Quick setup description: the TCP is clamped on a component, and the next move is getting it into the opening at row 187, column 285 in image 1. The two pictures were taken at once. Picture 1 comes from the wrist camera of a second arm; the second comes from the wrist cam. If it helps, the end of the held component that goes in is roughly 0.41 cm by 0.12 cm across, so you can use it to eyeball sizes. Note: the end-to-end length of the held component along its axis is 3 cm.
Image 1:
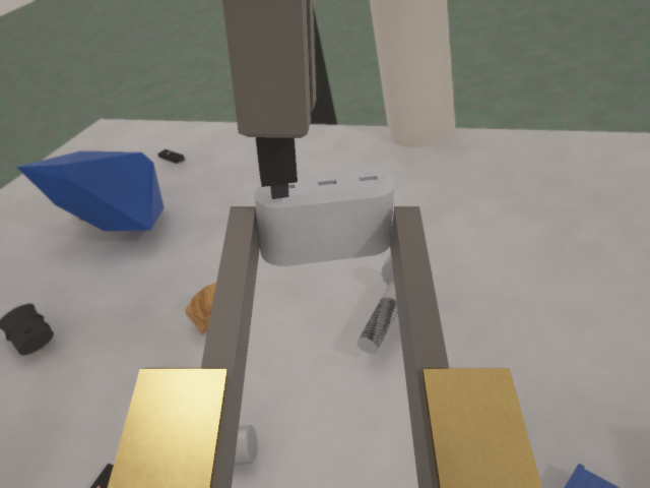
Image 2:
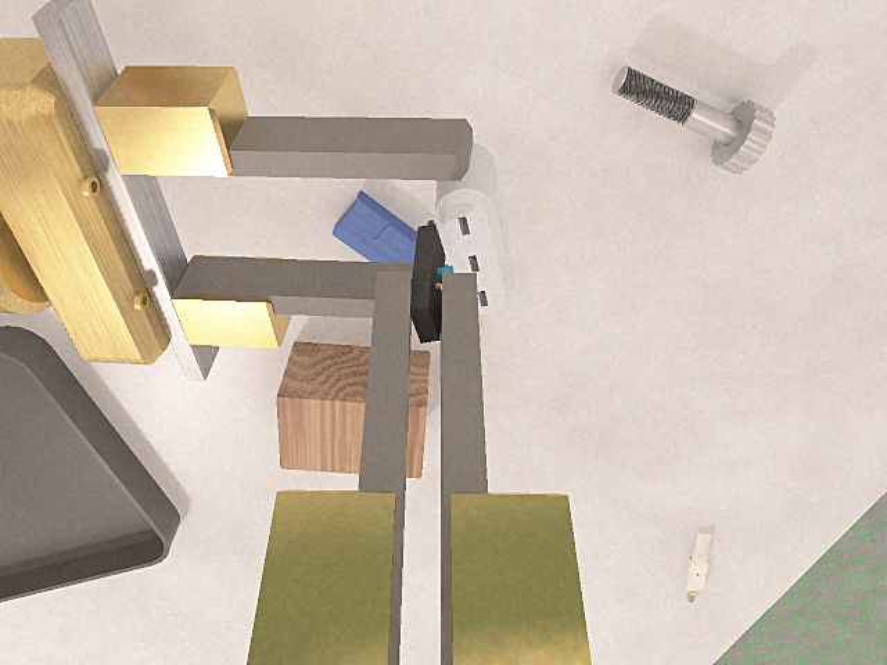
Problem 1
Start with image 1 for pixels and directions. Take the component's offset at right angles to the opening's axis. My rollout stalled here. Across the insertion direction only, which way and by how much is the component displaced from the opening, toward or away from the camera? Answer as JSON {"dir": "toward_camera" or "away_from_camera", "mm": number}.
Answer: {"dir": "toward_camera", "mm": 6.4}

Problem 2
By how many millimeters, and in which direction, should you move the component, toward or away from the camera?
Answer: 6.4 mm away from the camera

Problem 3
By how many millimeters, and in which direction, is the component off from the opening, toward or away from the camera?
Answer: 6.4 mm toward the camera

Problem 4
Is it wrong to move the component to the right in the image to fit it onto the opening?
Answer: No

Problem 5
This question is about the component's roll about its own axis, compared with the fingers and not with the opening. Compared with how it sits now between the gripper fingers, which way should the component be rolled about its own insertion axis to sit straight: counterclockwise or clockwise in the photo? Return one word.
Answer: clockwise

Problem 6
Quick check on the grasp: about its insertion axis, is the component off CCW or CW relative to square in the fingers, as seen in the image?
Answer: CCW

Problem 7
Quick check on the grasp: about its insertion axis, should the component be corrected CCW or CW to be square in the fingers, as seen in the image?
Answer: CW
